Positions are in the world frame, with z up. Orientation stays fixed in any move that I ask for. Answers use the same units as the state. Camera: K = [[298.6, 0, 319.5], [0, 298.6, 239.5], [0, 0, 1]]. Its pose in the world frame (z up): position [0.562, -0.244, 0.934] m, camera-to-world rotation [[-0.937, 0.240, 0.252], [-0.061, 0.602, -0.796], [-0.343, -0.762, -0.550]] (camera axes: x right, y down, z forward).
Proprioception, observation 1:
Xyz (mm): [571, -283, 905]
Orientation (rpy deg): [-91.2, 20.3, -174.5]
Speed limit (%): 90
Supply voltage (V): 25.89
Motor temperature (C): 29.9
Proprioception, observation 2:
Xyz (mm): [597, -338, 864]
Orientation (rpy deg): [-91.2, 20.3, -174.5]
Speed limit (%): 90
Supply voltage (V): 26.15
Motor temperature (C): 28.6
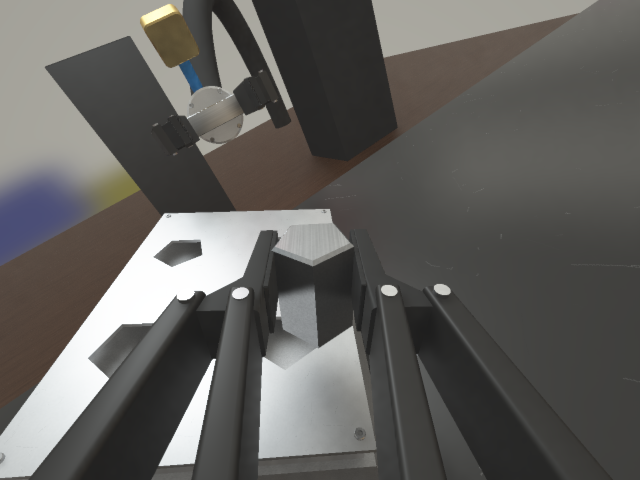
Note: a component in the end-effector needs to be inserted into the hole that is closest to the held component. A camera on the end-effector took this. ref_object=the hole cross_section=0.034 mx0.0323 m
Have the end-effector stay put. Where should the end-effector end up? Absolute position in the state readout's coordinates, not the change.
[597, -338, 864]
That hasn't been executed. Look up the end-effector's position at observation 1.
[571, -283, 905]
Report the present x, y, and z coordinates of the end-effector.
[597, -338, 864]
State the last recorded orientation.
[-91.2, 20.3, -174.5]
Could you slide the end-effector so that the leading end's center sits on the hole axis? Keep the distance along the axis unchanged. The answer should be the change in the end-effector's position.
[16, -9, 5]
